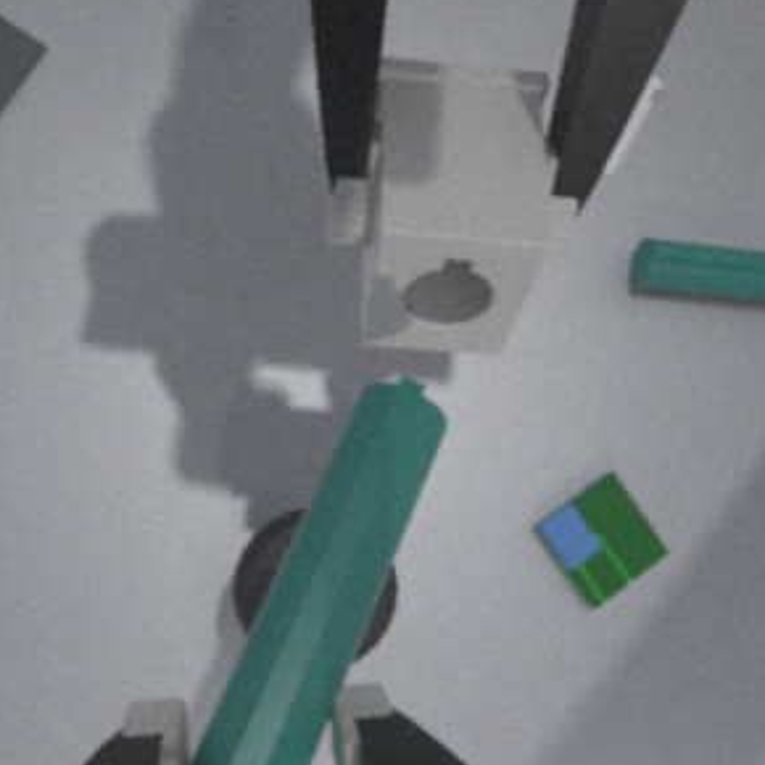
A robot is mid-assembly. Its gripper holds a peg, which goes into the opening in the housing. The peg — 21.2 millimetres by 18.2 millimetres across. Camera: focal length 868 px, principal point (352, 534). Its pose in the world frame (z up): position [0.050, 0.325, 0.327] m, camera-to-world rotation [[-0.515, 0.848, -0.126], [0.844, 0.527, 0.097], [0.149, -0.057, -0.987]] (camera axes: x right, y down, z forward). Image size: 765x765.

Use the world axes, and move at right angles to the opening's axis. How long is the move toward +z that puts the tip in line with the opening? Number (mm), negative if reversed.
-2.6

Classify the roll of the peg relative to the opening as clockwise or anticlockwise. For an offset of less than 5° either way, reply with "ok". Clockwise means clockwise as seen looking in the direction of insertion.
ok

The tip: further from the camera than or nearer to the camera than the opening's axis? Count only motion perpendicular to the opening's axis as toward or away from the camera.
Nearer

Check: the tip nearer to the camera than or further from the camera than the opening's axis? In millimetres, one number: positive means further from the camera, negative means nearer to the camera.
-5.0

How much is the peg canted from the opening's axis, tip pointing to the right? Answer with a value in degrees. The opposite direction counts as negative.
+20

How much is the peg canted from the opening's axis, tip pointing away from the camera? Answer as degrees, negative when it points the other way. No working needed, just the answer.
+3

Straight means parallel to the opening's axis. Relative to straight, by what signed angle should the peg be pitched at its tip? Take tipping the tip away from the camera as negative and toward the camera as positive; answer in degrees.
+3°

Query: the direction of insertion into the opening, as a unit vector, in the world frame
[-0.85, -0.44, -0.30]

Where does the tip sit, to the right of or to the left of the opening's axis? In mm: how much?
9.1 mm left

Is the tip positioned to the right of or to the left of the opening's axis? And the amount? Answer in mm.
9.1 mm left

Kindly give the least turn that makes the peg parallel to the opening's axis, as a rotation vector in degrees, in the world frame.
[-5, -4, 19]

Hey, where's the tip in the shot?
(402, 412)

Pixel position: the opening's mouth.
(447, 300)

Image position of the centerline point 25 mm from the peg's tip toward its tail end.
(354, 523)

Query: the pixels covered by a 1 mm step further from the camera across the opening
2.9

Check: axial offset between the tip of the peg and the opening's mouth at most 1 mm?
No

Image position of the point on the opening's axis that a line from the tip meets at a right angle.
(449, 424)

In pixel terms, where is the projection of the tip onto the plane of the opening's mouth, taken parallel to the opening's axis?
(403, 286)
